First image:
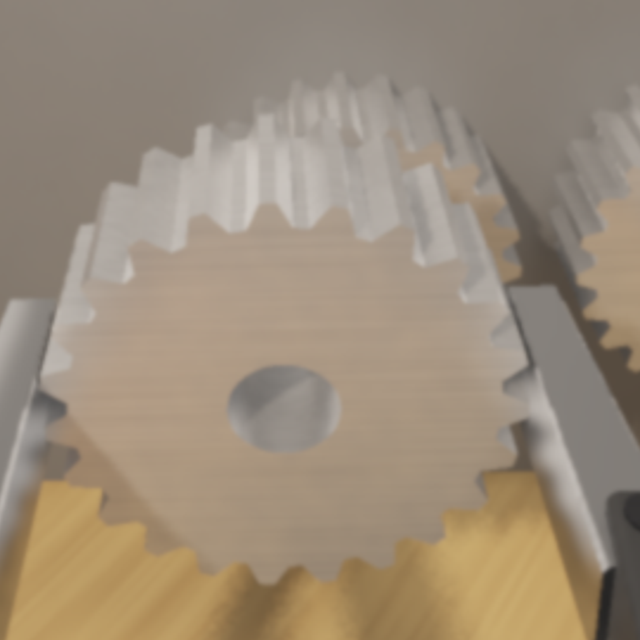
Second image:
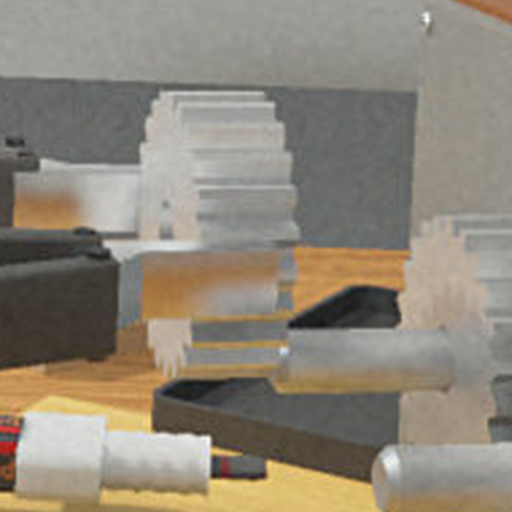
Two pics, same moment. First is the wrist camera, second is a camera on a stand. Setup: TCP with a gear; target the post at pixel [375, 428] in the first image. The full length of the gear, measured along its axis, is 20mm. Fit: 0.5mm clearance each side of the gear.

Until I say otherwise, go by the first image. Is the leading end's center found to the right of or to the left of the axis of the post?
Left

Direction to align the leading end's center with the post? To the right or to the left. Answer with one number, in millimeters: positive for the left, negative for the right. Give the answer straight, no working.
-12

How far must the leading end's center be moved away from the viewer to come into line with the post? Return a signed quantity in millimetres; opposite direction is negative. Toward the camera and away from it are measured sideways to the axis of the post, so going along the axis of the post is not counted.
25

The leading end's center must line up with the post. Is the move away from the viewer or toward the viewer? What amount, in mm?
Away, 25 mm
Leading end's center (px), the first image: (280, 302)
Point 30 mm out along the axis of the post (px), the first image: (401, 618)
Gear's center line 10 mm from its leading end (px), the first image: (281, 352)
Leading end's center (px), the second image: (258, 233)
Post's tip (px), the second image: (272, 362)
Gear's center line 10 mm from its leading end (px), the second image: (212, 233)
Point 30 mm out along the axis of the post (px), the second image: (129, 364)
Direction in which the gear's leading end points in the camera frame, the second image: [0.99, 0.01, 0.17]
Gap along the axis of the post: 0 mm
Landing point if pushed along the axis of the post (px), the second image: (260, 233)
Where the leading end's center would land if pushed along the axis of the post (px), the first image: (280, 300)

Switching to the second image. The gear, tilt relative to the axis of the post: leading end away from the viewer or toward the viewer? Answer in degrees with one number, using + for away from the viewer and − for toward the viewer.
0.0

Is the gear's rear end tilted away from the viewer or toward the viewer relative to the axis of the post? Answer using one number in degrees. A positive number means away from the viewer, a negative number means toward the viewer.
0.0
